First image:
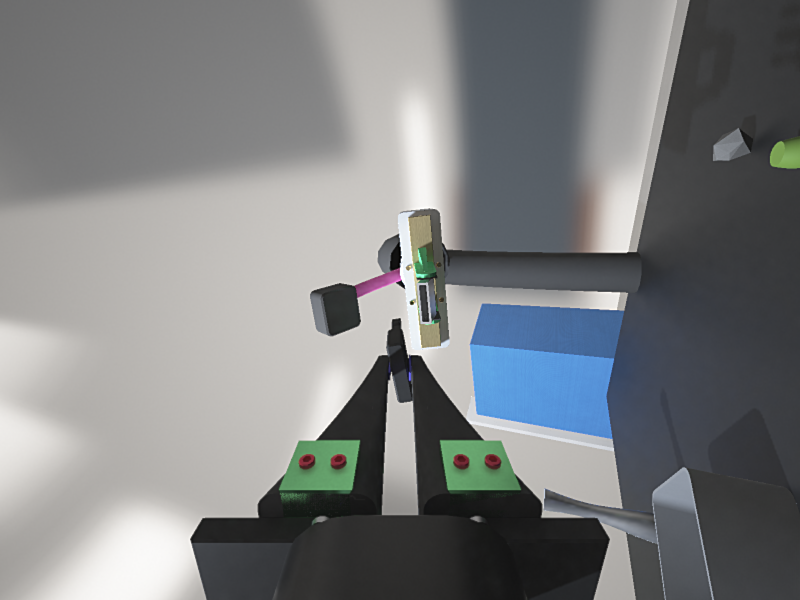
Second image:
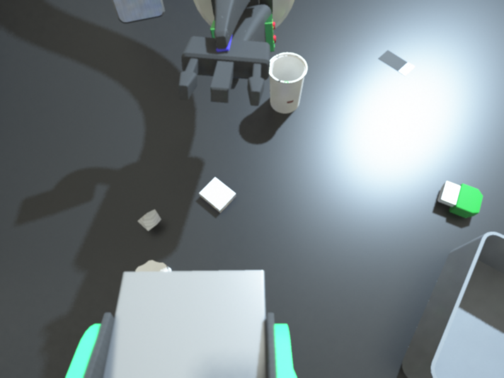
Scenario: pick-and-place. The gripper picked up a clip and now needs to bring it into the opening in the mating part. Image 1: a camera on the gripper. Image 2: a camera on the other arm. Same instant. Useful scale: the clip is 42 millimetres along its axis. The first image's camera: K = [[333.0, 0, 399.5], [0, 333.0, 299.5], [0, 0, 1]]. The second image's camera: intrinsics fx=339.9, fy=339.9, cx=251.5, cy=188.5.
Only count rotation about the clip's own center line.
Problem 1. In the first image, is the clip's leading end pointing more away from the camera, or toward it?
away
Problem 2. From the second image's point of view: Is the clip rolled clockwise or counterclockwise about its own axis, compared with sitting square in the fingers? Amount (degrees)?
clockwise, 10°
